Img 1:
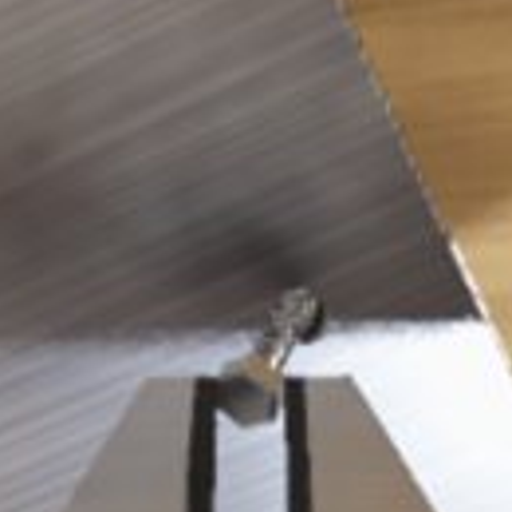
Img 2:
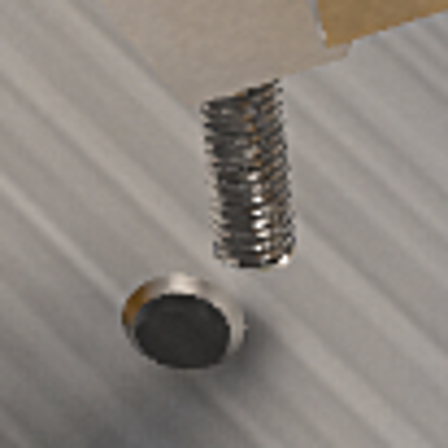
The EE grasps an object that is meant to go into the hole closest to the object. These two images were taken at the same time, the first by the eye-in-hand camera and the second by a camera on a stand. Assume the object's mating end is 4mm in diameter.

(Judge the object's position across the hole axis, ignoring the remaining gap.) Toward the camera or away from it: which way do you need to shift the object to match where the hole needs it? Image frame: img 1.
Away
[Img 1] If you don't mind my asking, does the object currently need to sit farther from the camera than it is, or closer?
farther
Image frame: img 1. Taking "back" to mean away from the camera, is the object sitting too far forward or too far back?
too far forward
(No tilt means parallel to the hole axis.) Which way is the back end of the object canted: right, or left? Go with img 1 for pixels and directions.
It's canted left.
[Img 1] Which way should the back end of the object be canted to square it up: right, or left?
It should be canted right.
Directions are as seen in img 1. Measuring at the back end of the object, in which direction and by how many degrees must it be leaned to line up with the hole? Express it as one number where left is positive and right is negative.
-20°
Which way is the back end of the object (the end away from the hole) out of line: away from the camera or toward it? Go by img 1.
Away from the camera
